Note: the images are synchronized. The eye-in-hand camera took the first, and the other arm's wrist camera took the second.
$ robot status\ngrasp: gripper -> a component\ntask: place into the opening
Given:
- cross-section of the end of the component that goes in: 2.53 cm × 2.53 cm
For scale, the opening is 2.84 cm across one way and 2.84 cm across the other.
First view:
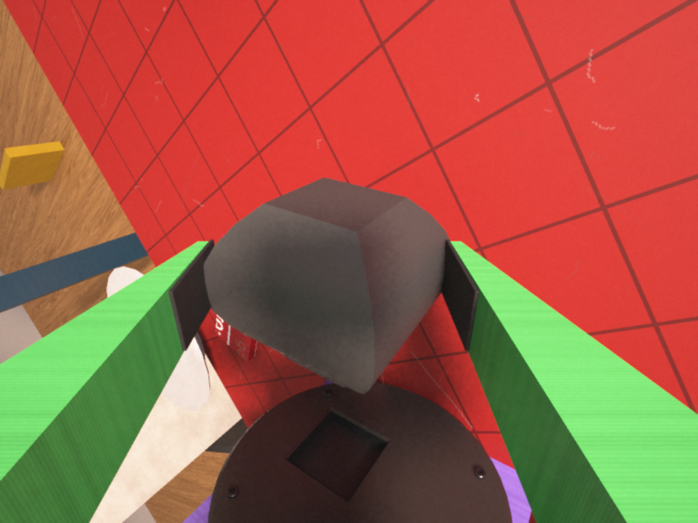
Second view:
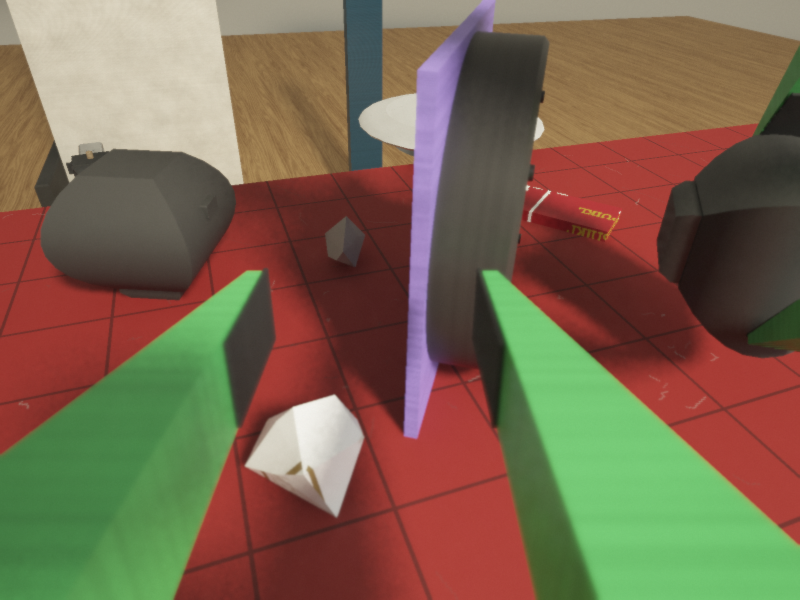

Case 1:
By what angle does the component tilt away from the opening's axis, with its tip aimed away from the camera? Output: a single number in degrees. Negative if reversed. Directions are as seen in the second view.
4
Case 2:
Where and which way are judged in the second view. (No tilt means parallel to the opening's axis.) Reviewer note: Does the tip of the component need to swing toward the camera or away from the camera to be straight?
The tip needs to swing 4° toward the camera.
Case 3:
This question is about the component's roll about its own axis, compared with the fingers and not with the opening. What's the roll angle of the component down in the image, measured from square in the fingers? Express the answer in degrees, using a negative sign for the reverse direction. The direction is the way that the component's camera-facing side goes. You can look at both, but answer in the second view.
-32
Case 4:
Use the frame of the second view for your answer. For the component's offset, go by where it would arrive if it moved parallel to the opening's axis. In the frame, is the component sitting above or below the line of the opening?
Above
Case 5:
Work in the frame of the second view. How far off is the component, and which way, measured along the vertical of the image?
1.0 mm toward the top
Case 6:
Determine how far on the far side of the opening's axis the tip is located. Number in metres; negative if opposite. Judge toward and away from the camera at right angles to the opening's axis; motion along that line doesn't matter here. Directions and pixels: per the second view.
-0.0002
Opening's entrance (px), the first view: (338, 448)
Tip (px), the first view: (334, 354)
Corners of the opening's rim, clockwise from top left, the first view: (330, 409), (387, 440), (347, 498), (286, 457)
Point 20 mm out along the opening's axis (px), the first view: (337, 412)
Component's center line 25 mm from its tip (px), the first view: (335, 293)
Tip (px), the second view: (665, 229)
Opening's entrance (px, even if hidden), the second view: (521, 214)
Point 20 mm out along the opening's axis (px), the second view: (579, 221)
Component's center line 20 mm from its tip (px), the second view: (730, 237)
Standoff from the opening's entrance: 0.0480 m
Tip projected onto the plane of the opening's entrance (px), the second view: (522, 211)
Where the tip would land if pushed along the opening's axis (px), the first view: (336, 450)
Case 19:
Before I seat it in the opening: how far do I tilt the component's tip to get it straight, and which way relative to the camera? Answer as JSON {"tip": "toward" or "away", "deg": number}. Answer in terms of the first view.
{"tip": "toward", "deg": 4}
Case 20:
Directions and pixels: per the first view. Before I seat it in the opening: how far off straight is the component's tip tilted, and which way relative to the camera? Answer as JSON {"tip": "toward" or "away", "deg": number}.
{"tip": "away", "deg": 4}
